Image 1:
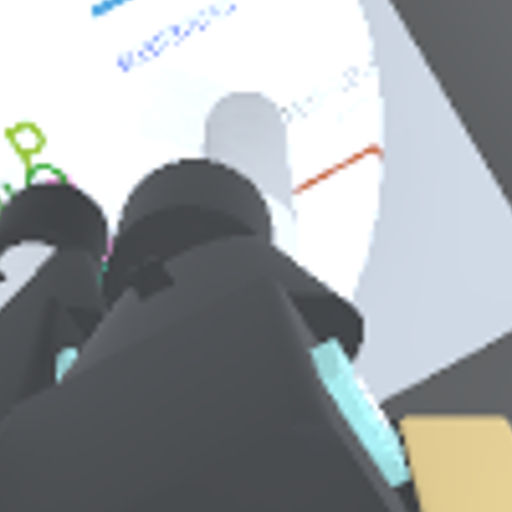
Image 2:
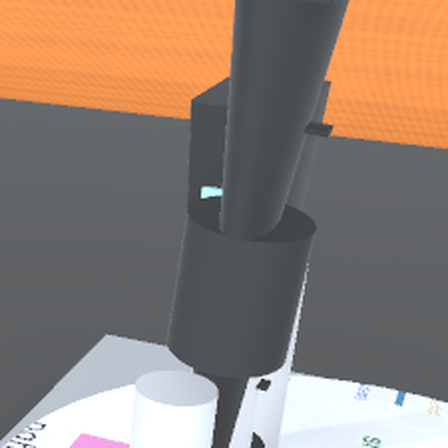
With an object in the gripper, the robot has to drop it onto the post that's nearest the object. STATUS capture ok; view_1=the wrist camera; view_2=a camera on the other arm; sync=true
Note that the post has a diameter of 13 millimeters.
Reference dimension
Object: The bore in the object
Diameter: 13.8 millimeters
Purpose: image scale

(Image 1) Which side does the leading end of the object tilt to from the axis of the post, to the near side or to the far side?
far side

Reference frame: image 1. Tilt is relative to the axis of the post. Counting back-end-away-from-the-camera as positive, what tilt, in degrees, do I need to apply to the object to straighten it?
4 degrees

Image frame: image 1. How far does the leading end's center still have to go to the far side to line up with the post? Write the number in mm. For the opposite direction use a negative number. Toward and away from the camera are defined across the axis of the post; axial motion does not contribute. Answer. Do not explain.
+3.3

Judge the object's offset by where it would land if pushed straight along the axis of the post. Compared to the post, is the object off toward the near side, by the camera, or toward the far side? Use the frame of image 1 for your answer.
Toward the near side, 3.3 mm.

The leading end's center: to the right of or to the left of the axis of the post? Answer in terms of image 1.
left

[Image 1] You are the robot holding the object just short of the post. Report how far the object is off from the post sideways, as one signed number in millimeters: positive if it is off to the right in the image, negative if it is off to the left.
-6.3 mm

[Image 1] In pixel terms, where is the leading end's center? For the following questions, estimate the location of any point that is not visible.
(195, 231)

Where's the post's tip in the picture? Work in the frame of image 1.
(246, 239)

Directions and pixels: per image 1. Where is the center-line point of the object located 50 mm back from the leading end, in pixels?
(180, 391)

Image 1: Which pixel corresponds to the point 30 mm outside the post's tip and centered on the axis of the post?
(248, 340)

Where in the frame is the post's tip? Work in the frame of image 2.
(176, 387)

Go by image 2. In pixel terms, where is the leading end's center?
(225, 349)

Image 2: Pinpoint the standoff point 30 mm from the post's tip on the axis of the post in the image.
(197, 201)

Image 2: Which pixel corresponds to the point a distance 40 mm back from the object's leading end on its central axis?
(276, 89)

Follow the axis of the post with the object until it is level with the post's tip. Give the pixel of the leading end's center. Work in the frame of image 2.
(220, 387)

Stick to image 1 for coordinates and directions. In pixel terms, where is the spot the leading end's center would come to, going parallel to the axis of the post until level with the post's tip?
(197, 213)

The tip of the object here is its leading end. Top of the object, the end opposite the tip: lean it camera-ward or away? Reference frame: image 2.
Away

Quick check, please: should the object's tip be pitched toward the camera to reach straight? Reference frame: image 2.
Yes

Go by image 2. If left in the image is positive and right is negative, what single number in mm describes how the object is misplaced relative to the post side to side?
-6.8 mm

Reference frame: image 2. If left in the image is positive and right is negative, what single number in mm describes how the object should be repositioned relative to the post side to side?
+6.8 mm
